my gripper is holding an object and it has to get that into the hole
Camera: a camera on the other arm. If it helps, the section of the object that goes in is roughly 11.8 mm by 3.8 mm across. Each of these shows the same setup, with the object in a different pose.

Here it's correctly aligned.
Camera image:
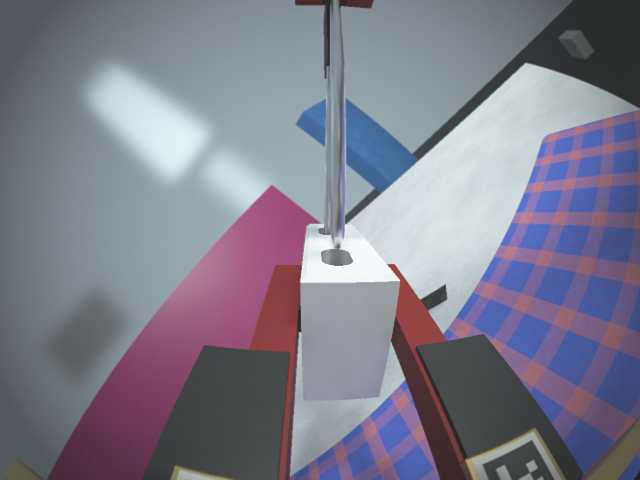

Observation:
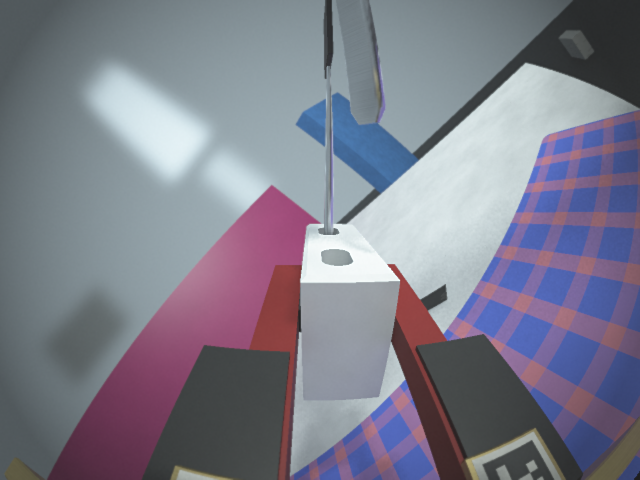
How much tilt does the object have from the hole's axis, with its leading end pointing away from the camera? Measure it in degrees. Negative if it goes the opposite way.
6

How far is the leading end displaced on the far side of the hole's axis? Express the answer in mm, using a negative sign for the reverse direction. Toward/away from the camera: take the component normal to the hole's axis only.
-3.8

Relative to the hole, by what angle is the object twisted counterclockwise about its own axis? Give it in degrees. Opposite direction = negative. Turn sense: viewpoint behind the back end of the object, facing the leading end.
39
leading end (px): x=369, y=123
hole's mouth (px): x=336, y=256
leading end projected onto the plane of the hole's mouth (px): x=365, y=261
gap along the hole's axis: 40.4 mm

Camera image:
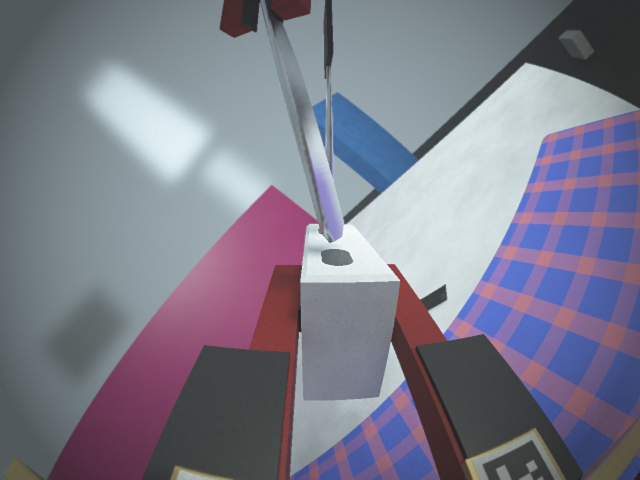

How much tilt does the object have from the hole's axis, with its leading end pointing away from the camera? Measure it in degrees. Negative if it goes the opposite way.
0

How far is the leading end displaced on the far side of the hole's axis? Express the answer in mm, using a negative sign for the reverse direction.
5.5

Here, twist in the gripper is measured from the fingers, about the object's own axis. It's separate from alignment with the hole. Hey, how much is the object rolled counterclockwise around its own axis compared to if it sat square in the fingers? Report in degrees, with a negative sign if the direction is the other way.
-12

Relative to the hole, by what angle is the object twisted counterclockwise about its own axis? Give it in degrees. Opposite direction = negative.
-36
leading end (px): x=335, y=239
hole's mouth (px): x=336, y=256
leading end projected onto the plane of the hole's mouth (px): x=335, y=251
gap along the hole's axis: 4.3 mm

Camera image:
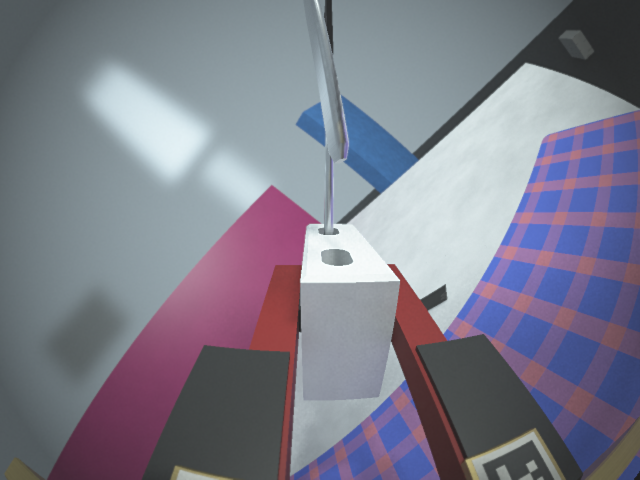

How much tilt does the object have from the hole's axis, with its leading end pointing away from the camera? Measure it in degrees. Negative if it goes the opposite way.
-6

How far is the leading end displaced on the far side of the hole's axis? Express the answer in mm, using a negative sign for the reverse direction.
-2.1

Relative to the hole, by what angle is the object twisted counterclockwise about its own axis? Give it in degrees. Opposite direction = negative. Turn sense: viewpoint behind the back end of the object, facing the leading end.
11
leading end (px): x=340, y=161
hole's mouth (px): x=336, y=256
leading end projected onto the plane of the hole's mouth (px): x=338, y=258
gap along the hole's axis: 29.4 mm

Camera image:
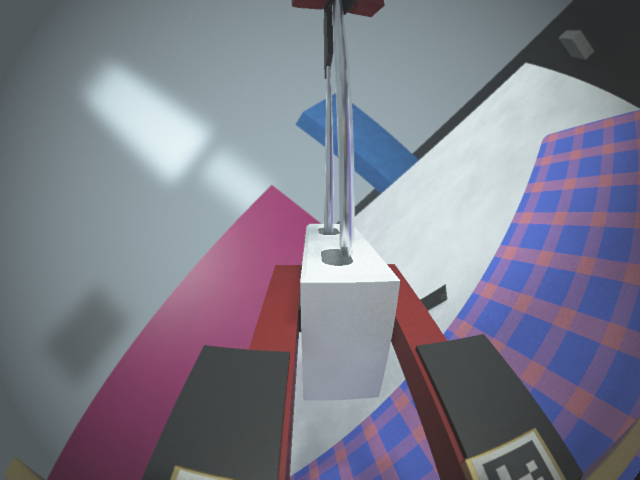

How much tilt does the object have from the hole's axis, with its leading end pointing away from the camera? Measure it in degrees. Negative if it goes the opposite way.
2

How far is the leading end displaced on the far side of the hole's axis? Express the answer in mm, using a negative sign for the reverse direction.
2.8

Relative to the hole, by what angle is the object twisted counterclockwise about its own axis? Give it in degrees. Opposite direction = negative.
-15
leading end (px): x=347, y=253
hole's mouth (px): x=336, y=256
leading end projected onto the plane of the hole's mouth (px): x=347, y=254
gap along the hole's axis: 0.3 mm

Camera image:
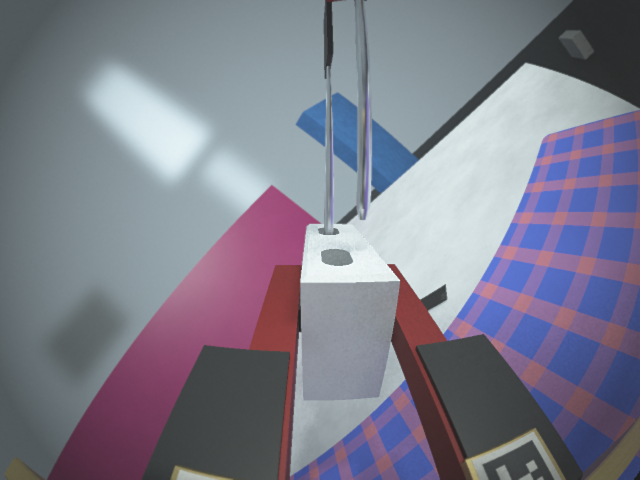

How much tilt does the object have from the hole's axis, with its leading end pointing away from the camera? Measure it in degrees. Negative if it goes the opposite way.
3

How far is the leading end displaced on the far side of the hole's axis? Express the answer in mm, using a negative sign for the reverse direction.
8.6

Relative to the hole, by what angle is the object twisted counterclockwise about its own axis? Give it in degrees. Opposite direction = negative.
-18
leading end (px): x=363, y=218
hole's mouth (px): x=336, y=256
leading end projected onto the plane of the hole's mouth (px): x=361, y=250
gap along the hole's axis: 11.2 mm

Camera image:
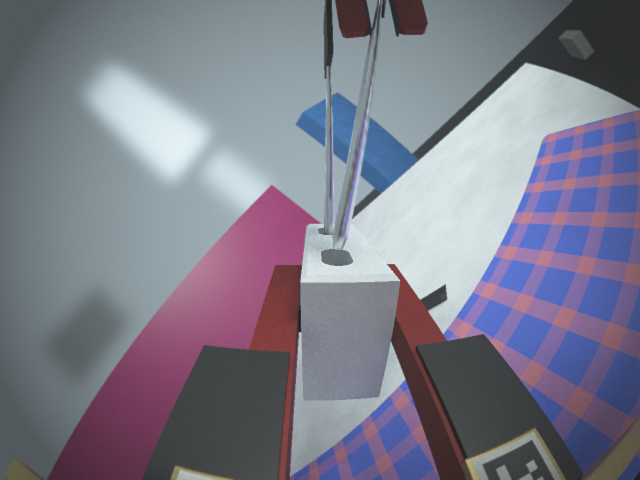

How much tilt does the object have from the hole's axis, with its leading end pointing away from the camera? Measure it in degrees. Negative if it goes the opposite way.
-12

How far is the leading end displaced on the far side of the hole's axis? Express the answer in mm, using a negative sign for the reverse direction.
-1.7

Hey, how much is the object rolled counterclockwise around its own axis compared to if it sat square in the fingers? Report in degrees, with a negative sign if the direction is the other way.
2

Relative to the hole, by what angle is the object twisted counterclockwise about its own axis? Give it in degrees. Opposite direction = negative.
-15
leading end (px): x=338, y=249
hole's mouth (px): x=336, y=256
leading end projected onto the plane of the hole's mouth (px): x=337, y=258
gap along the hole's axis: 2.9 mm

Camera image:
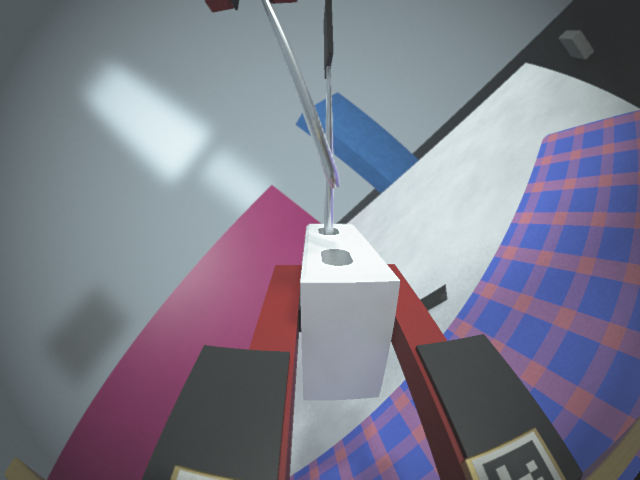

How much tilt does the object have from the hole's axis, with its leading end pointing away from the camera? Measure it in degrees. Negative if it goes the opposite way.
-4

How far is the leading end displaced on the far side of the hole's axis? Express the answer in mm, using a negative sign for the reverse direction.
5.3

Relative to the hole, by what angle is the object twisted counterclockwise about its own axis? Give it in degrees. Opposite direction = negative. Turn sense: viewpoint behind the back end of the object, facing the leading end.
0
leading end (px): x=335, y=187
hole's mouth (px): x=336, y=256
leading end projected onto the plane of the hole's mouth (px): x=334, y=251
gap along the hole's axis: 21.3 mm
